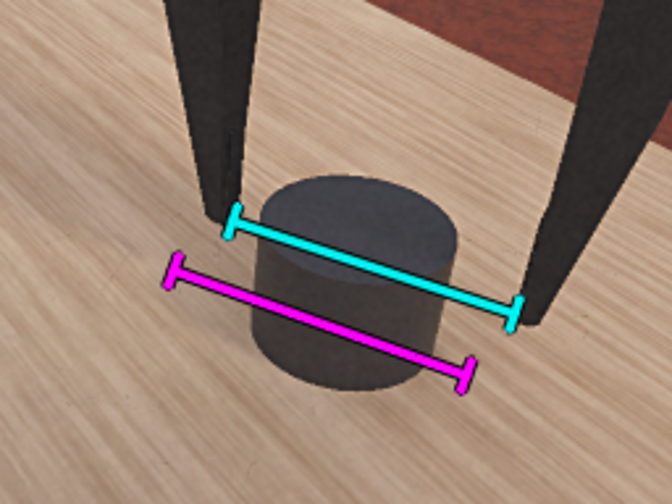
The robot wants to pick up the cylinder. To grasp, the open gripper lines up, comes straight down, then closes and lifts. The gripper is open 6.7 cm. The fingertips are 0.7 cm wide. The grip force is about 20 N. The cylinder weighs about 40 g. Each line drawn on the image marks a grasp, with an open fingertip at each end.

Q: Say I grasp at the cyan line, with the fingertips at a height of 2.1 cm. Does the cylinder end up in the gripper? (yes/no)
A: yes
